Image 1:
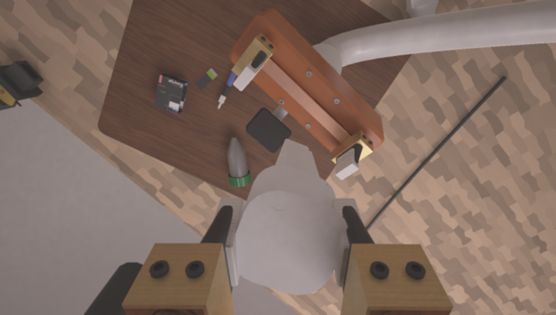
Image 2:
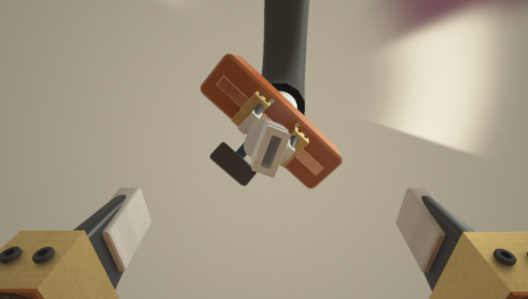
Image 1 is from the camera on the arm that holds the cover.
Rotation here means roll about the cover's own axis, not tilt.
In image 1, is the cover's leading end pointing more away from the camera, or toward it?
away
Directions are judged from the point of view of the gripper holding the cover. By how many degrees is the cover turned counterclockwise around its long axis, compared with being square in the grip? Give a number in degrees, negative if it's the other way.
-21
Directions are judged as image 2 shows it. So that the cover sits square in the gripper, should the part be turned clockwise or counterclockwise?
clockwise
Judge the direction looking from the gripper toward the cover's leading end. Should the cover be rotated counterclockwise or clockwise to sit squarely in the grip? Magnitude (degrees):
counterclockwise, 21 deg
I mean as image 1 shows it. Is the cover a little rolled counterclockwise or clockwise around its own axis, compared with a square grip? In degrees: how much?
clockwise, 21 deg
